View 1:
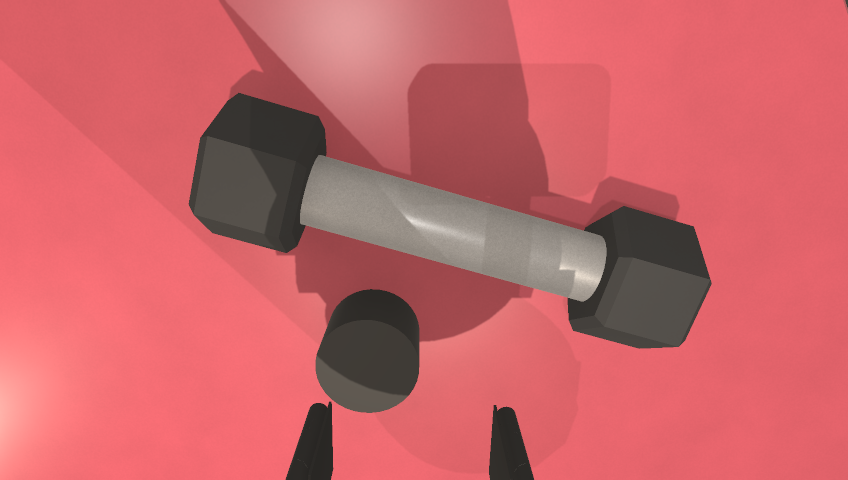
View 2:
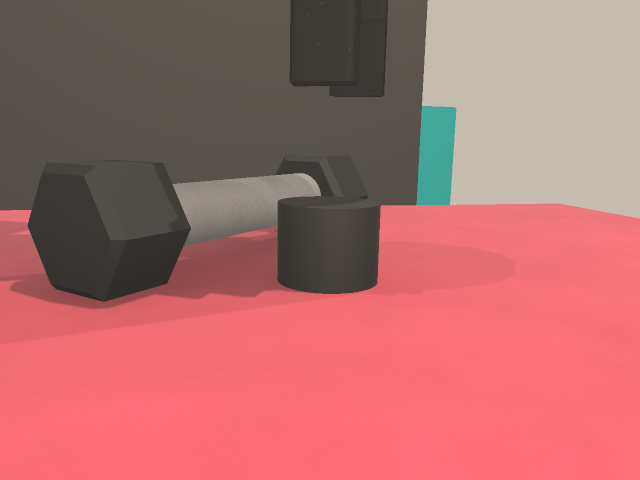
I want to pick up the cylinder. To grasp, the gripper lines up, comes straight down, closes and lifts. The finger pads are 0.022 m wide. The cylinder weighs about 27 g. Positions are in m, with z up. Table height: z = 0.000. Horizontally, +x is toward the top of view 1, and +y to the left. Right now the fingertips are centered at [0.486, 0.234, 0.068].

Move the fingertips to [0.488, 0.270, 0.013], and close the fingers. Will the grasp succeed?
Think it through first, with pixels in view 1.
Open fingertips: [262, 339] and [380, 342]
Their height above the table: 0.013 m
Way in: a finger hits the cylinder at [379, 333].
Answer: No.

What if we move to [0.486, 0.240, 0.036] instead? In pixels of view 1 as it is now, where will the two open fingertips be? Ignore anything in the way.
[331, 376] and [463, 379]

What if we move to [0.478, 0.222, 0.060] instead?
[378, 441] and [526, 444]

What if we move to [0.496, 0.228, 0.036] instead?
[365, 351] and [499, 354]

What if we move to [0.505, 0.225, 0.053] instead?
[367, 351] and [516, 354]
